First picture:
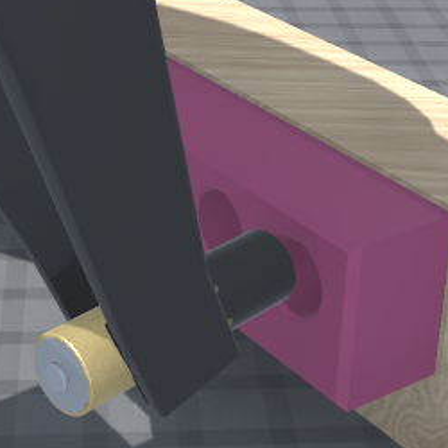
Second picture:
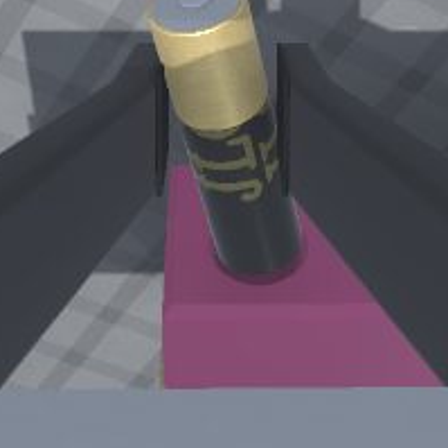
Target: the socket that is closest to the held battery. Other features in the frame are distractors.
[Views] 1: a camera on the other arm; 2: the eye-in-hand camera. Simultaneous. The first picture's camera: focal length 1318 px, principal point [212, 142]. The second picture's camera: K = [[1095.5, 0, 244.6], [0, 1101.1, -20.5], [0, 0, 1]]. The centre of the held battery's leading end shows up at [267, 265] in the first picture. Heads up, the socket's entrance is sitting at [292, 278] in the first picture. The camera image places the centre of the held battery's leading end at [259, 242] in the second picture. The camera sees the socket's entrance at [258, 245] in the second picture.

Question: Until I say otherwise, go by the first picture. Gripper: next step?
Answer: Swing the held battery's tail end 7 degrees up in the image and 9 degrees farther from the camera, pivoting on its tip. Move the held battery 3.9 mm down in the image and 3.0 mm farther from the camera. Then push it straight in.
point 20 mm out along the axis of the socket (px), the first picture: [205, 309]
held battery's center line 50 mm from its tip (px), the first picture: [60, 375]
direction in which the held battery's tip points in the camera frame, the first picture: [0.68, -0.29, 0.67]
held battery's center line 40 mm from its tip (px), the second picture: [210, 56]
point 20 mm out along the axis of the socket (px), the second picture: [260, 161]
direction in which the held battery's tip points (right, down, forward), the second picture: [0.19, 0.80, 0.56]
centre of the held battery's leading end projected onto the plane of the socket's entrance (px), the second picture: [258, 268]
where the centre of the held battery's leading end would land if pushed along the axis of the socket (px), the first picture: [294, 256]
